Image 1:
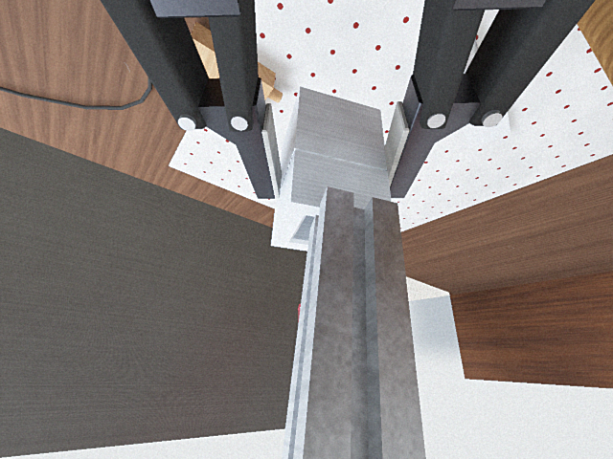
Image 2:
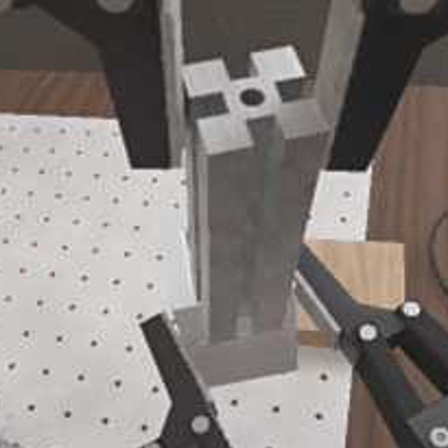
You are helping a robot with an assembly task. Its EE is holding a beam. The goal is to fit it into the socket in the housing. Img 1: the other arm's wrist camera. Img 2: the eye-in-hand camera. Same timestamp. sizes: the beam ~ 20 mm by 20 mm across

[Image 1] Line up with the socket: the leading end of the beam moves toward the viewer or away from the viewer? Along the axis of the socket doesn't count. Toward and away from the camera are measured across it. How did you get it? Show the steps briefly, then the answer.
Image 1: tip at (350, 216), socket at (325, 234)
Image 2: tip at (235, 303), socket at (222, 249)
Let g be the gap along the axis, d the offset away from image 1's camera, and s the offset to the right in image 1
s ≈ 8.2 mm
In image 1 it looks -5.5 mm out along the axis: 0.9 g + 0.44 d - 0.02 s = -5.5
In image 2 it looks -15.2 mm out along the axis: 0.61 g + 0.73 d - 0.32 s = -15.2
Solving: g = 4.2 mm, d = -20.7 mm
Answer: Away

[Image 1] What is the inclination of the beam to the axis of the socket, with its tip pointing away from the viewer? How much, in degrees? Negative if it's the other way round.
+9

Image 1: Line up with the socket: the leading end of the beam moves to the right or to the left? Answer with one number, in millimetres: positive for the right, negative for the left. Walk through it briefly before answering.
Tip at (350, 216), socket at (325, 234)
Gap along the axis ≈ 4.2 mm
Pushed straight in, it lands at (350, 204)
Its miss has a component of 24.2 px to the right
Scale that way ≈ 2.97 px/mm
Offset = 24.2 / 2.97 = 8.1 mm
Answer: -8.1

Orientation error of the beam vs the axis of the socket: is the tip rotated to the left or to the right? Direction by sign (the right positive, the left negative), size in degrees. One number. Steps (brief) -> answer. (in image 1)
Tip at (350, 216)
50 mm back along its center line: (346, 418)
If it were straight, that would be at (357, 417)
The difference has a component of 12.8 px to the left
At about 4.96 px/mm, that's 12.8 / 4.96 = 2.6 mm
Its rear end leans asin(2.6 / 50) = 3° that way, so its tip points to the right
Answer: +3

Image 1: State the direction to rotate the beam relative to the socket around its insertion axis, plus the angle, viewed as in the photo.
clockwise, 4°

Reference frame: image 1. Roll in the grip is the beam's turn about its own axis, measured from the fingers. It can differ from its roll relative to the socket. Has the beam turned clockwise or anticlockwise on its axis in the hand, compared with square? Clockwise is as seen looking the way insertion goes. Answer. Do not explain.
Anticlockwise
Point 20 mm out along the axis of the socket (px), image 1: (325, 287)
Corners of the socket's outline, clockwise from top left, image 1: (307, 217), (363, 227), (340, 248), (292, 241)
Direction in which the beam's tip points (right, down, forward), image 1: [0.11, -0.81, 0.58]
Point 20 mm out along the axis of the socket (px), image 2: (214, 205)
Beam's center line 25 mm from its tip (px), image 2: (239, 257)
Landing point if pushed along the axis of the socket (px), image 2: (236, 311)
